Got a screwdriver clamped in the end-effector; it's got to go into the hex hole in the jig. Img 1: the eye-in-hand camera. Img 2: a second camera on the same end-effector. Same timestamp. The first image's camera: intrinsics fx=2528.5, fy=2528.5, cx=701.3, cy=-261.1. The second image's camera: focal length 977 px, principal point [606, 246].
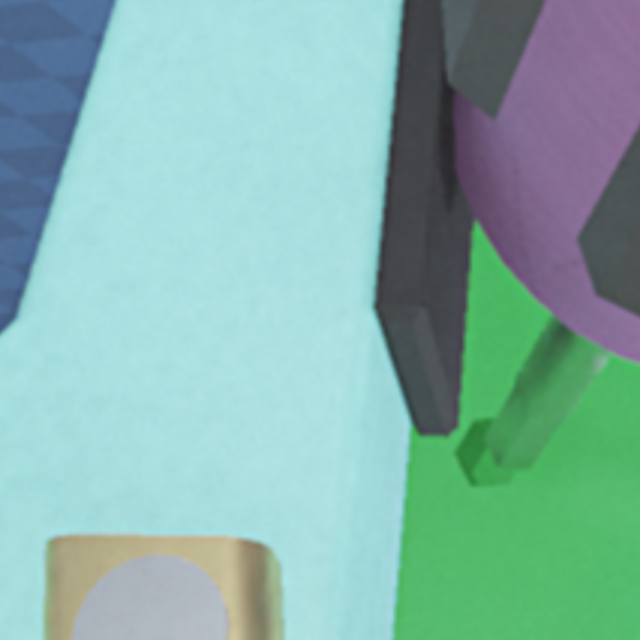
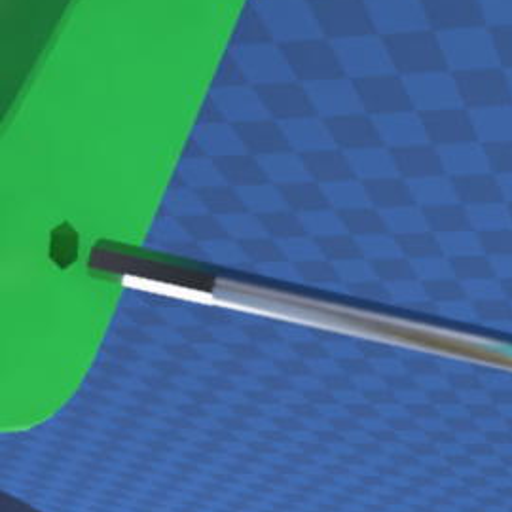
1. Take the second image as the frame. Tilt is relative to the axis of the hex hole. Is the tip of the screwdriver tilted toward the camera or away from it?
toward
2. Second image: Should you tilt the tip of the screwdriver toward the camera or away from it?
away
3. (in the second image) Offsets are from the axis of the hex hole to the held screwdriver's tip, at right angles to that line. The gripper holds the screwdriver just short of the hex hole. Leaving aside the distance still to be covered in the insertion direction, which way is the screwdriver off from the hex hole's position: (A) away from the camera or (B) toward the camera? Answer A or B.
A
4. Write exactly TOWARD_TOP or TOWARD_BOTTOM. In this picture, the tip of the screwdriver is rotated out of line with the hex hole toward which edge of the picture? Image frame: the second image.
TOWARD_TOP
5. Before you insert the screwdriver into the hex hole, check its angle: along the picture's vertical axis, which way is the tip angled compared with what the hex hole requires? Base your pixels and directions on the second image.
Up
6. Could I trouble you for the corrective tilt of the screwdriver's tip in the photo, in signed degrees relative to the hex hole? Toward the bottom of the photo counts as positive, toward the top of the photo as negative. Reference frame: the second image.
+12°
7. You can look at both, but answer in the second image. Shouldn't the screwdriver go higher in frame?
Yes
